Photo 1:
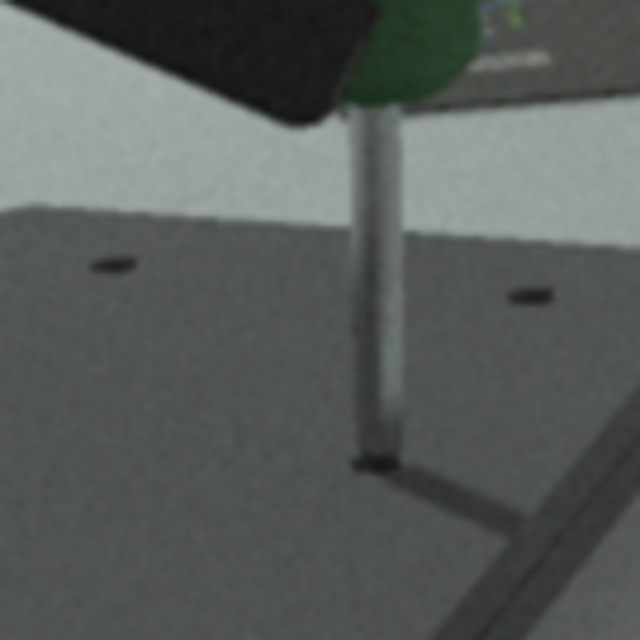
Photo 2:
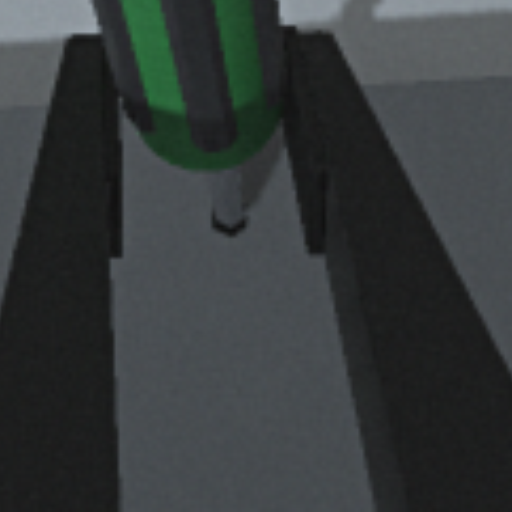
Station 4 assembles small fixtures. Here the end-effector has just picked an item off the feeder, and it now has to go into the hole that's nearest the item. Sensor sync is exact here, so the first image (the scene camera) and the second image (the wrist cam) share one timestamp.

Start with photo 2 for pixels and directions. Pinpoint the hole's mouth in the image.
(230, 216)
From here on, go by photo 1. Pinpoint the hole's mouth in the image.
(378, 463)
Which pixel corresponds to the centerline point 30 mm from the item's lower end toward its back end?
(375, 96)
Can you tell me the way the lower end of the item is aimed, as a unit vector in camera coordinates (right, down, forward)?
[0.00, 0.97, 0.25]
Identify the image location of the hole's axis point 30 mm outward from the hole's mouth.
(359, 115)
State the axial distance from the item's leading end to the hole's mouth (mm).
1.4 mm
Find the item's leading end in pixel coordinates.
(378, 447)
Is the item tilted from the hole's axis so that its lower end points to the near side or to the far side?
near side
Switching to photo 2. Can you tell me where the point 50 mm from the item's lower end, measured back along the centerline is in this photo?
(191, 25)
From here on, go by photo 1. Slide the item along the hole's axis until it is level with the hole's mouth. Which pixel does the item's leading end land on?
(379, 463)
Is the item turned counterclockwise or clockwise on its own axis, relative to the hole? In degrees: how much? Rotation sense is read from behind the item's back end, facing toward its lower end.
Unclear from this view: probably between 24° clockwise and 6° counterclockwise. I'd look again from closer, or from another side.
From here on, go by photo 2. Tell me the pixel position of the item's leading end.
(230, 211)
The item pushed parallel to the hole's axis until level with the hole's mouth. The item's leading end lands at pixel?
(230, 215)
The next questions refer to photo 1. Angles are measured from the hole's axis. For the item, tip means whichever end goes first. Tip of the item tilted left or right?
Left
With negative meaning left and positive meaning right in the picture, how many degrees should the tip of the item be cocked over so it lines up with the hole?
2°
